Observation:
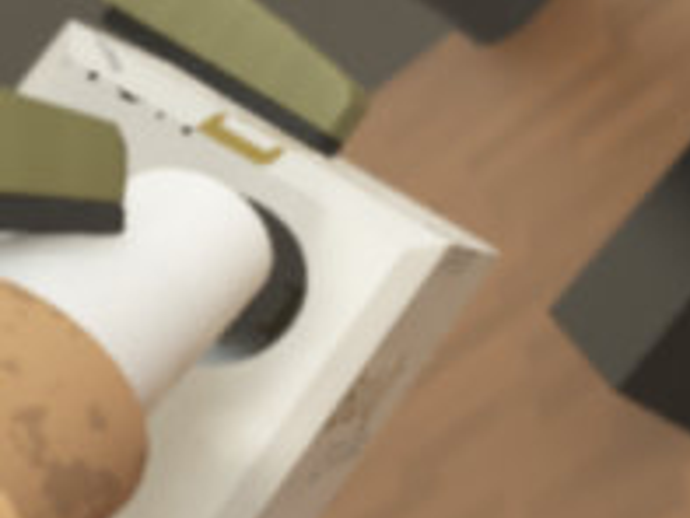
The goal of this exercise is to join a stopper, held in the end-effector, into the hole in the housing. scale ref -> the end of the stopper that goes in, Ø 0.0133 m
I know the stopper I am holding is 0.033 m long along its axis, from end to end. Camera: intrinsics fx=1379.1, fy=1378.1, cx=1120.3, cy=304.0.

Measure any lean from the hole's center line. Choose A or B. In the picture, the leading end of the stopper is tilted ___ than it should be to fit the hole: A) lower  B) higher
B

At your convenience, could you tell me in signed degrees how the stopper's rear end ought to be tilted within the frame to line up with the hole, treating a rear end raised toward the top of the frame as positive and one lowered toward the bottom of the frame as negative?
+28°

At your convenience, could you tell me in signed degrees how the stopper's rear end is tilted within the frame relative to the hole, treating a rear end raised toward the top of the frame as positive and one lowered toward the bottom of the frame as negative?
-28°

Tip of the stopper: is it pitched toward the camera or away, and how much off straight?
Toward, 13°

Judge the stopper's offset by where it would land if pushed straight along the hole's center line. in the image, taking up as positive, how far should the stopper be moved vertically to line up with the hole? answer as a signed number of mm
-2.7 mm

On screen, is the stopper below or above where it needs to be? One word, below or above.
above

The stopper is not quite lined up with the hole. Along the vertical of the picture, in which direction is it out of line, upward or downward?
Upward

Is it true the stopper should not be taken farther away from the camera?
No

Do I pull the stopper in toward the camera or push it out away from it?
Push it out away from the camera, 1.9 mm.

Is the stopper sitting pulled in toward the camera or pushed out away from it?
Pulled in toward the camera, 1.9 mm.
